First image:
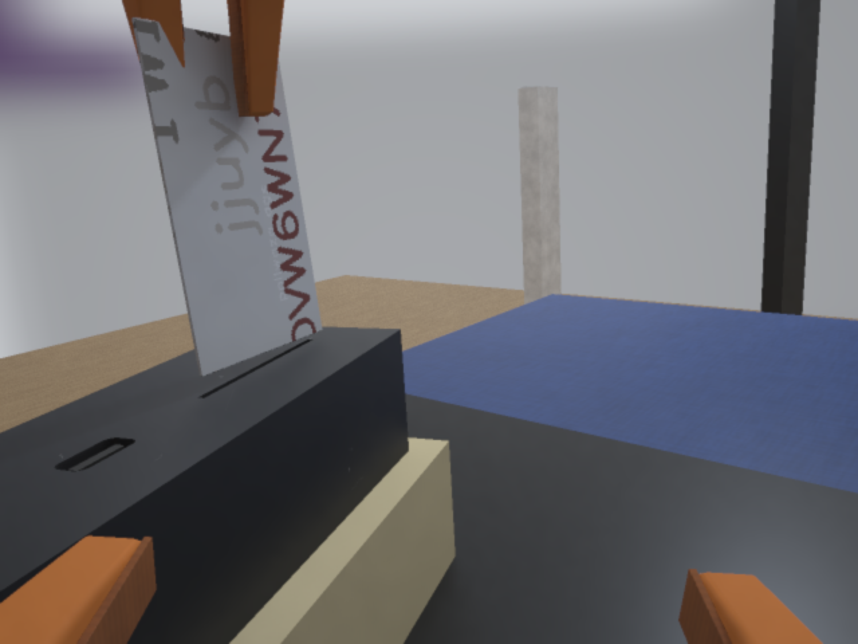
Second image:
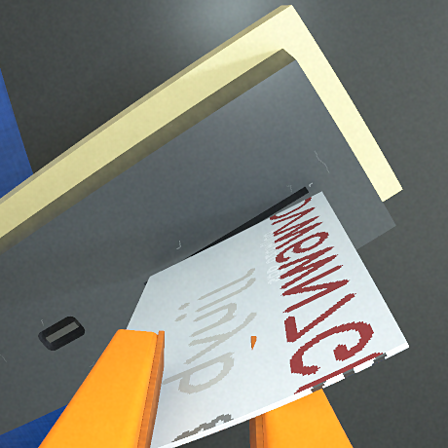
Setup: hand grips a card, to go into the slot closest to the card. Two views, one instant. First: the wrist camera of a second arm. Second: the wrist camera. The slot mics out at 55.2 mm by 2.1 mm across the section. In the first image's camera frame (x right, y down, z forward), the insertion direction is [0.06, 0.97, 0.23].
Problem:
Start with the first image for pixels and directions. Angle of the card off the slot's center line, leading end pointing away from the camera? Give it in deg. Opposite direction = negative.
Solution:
-4.9
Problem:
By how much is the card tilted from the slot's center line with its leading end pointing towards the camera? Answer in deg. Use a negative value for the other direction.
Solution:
4.9
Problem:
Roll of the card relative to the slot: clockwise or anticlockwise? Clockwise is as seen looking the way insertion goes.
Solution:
Clockwise
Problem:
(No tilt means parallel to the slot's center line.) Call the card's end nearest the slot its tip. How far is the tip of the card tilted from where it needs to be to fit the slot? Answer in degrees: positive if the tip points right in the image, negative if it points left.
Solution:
+3.4°
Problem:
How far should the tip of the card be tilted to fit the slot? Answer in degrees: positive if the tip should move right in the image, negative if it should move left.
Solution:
-3.4°
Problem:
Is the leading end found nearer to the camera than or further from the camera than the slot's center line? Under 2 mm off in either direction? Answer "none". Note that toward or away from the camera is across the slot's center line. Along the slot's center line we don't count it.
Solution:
Further
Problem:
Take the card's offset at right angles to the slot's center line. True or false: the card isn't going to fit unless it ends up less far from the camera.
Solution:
True
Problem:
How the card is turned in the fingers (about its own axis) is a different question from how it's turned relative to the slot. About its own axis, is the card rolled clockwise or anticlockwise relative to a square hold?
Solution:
Anticlockwise
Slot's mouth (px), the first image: (262, 365)
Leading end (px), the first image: (267, 351)
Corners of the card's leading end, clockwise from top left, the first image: (203, 375), (317, 331), (319, 331), (206, 375)
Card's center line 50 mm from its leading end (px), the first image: (236, 171)
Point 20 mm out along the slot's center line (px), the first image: (254, 294)
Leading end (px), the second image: (234, 236)
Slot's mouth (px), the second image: (223, 240)
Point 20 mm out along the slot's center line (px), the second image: (221, 272)
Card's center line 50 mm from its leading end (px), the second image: (228, 315)
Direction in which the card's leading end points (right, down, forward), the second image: [0.05, -0.18, 0.98]
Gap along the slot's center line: 2.9 mm
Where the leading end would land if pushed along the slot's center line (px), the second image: (234, 232)
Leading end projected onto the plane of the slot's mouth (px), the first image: (269, 361)
